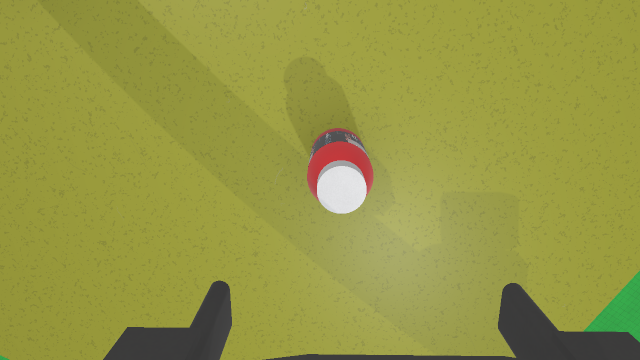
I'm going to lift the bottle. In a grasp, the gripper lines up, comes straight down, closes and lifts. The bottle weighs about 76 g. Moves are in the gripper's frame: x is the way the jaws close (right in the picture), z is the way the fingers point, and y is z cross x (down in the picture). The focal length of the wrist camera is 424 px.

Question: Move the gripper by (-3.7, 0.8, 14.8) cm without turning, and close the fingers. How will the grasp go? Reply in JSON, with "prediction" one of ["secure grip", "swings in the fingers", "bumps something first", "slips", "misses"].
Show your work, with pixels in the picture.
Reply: Open fingertips: (224, 180) and (339, 180)
Their height above the table: 7.4 cm
Way in: a finger hits the bottle at (342, 200).
Answer: {"prediction": "bumps something first"}

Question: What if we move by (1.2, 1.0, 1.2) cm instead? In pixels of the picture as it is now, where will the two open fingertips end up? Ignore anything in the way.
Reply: (281, 314) and (519, 316)
